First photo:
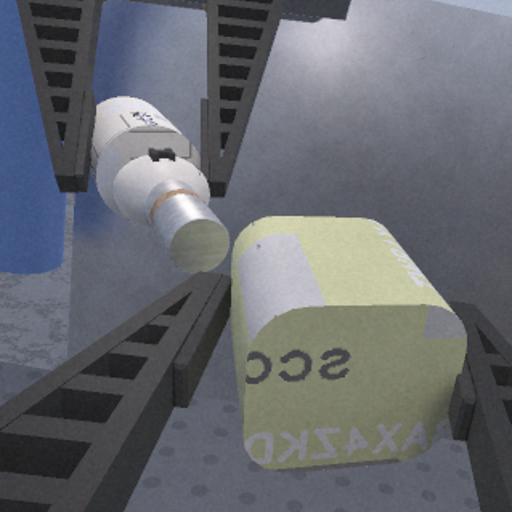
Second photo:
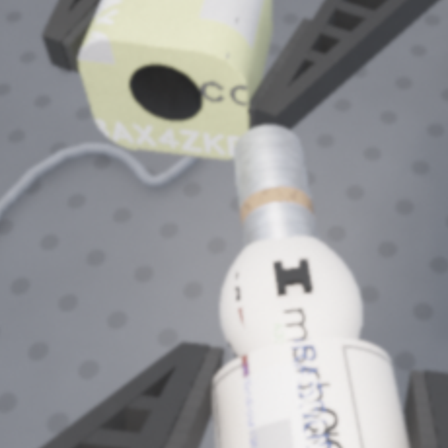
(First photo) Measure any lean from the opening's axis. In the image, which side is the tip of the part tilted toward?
Right
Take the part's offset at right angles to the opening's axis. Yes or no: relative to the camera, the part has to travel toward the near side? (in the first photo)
No
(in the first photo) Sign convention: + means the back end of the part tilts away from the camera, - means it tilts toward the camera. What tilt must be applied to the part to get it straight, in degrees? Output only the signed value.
+4
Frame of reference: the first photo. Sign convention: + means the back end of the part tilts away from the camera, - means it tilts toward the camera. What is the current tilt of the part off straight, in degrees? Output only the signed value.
-4
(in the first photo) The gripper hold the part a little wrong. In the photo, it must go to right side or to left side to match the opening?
Right side
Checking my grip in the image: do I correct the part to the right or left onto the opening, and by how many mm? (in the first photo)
Right, 19.0 mm
